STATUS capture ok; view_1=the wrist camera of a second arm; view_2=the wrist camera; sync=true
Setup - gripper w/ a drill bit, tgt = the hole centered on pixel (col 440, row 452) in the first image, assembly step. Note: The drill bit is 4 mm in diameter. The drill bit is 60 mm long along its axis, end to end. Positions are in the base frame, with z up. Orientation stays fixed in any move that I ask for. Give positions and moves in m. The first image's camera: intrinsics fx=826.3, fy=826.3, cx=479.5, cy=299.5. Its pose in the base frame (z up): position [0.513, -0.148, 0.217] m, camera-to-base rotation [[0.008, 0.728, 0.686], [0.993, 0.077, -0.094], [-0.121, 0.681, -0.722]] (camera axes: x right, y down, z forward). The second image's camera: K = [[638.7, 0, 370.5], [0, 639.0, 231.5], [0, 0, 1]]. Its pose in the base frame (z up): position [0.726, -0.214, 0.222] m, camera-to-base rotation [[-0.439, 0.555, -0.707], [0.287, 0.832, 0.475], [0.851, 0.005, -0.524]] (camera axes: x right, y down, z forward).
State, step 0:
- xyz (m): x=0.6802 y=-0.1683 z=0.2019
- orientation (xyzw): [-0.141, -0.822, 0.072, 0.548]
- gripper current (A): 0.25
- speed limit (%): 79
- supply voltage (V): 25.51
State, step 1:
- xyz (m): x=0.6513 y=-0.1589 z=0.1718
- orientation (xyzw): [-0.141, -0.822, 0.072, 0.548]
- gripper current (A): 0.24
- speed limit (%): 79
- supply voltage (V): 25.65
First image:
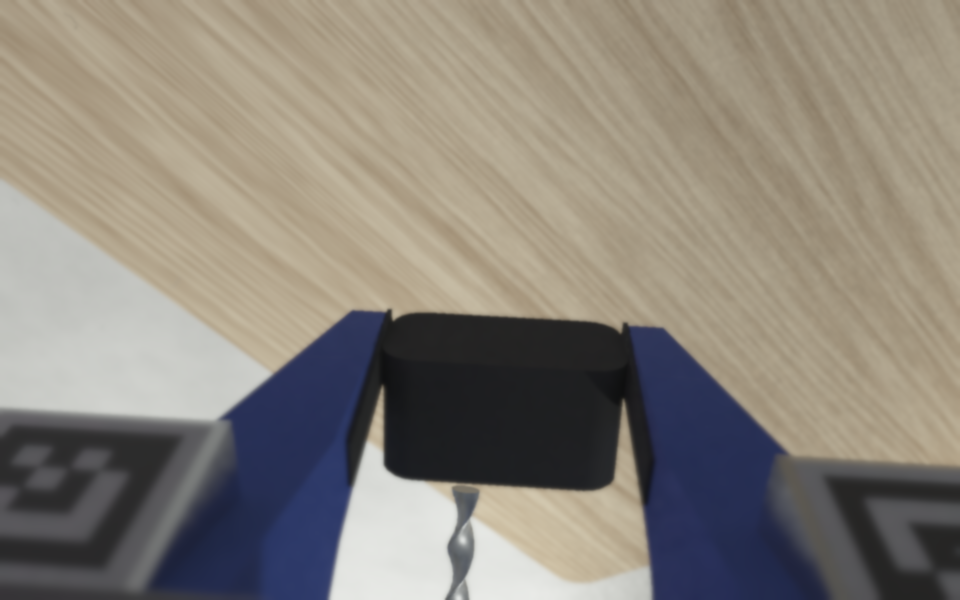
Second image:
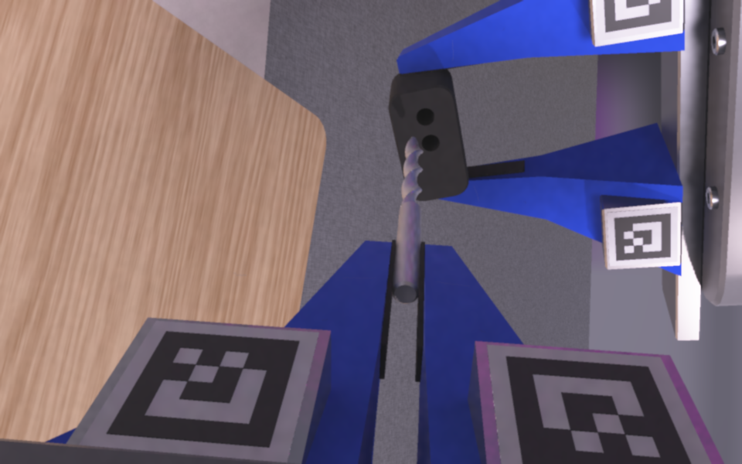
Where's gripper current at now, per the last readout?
0.24 A
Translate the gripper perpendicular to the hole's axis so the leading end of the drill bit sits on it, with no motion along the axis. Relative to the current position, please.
x=-0.0013 y=-0.0031 z=0.0031
